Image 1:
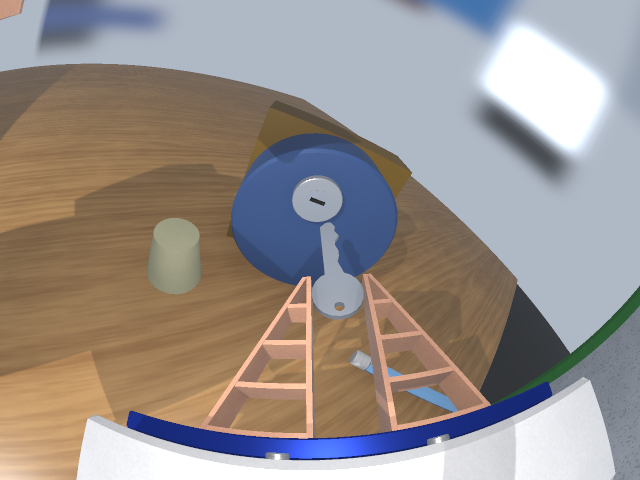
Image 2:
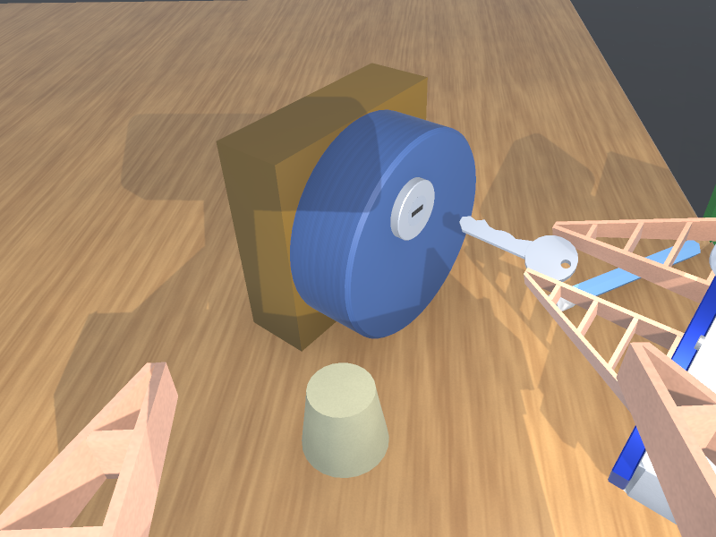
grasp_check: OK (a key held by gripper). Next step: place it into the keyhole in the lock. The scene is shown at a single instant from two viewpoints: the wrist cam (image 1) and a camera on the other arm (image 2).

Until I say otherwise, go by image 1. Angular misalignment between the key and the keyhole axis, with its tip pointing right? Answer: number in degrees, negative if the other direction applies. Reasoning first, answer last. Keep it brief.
Tip at [328, 224]
50 mm back along its center line: [339, 312]
If it were straight, that would be at [338, 304]
The difference has a component of 1.2 px right
At about 2.69 px/mm, that's 1.2 / 2.69 = 0.4 mm
Its rear end leans asin(0.4 / 50) = 0° that way
=> 0

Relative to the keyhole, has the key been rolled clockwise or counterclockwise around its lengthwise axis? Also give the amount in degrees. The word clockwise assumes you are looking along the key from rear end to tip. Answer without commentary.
Counterclockwise, 27 degrees

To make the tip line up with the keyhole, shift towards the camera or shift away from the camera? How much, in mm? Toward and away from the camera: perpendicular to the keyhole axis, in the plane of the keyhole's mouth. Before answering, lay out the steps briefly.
Image 1: tip at [328, 224], keyhole at [317, 201]
Image 2: tip at [461, 220], keyhole at [417, 210]
Let g be the gap along the axis, d the offset away from image 1's camera, and s the offset to the right in image 1
s ≈ 4.3 mm
In image 1 it looks 11.9 mm out along the axis: 0.5 g + 0.87 d - 0.03 s = 11.9
In image 2 it looks 19.3 mm out along the axis: 0.89 g + 0.43 d + 0.16 s = 19.3
Solving: g = 19.7 mm, d = 2.5 mm
=> Towards, 2.5 mm

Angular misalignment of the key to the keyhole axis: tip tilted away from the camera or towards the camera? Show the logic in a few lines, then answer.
If it were straight, the key would be seen about 35° from end-on
It's seen about 43° from end-on
Its rear end leans 43 - 35 = 8° away from the camera, so its tip points towards the camera
=> Towards
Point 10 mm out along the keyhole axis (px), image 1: [318, 210]
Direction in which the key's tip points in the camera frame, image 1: [-0.07, -0.72, 0.69]
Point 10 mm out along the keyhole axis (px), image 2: [435, 218]
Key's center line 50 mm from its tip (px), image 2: [570, 267]
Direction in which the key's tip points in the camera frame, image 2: [-0.82, -0.42, 0.39]
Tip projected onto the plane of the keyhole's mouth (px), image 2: [423, 205]
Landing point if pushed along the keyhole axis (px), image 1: [325, 204]

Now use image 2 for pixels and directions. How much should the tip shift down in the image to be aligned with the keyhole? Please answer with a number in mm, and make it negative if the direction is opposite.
3.2

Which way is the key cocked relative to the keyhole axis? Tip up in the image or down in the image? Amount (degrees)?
Up, 2 degrees

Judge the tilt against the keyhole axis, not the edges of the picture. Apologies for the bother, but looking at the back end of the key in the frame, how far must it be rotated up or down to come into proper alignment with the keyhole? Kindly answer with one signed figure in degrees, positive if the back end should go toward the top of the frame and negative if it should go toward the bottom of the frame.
+2°
